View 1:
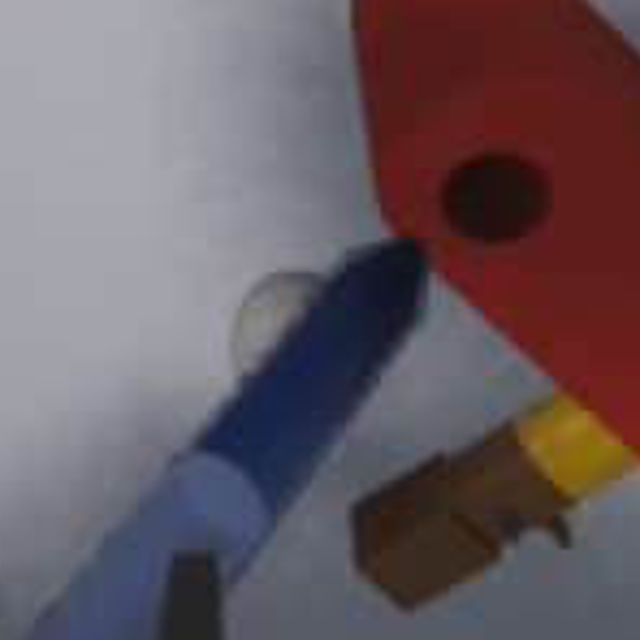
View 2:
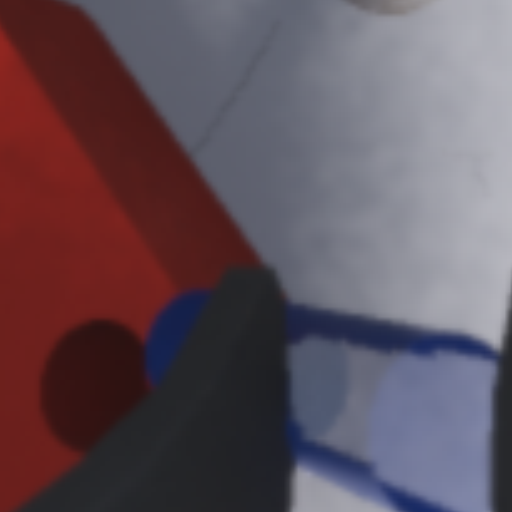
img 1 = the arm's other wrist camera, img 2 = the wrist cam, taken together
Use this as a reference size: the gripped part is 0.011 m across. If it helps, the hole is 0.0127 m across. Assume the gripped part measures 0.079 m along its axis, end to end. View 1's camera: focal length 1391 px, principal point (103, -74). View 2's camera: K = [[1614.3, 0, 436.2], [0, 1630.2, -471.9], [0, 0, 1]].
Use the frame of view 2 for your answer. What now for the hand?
Tilt the gripped part's back end 6° toward the top of the picture and 29° away from the viewer, pivoting on its tip. Move the gripped part 3 mm toward the bottom of the picture and 10 mm away from the viewer. Then guide it straight in.
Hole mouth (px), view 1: (495, 199)
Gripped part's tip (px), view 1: (416, 243)
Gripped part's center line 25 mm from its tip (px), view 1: (316, 373)
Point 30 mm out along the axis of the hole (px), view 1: (546, 381)
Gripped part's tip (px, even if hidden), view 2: (177, 342)
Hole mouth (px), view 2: (96, 386)
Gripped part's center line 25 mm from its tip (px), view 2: (237, 361)
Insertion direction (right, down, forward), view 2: [0.15, 0.40, 0.90]
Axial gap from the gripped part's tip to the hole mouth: 2 mm
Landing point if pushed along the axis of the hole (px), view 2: (183, 341)
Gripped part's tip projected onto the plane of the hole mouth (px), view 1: (414, 232)
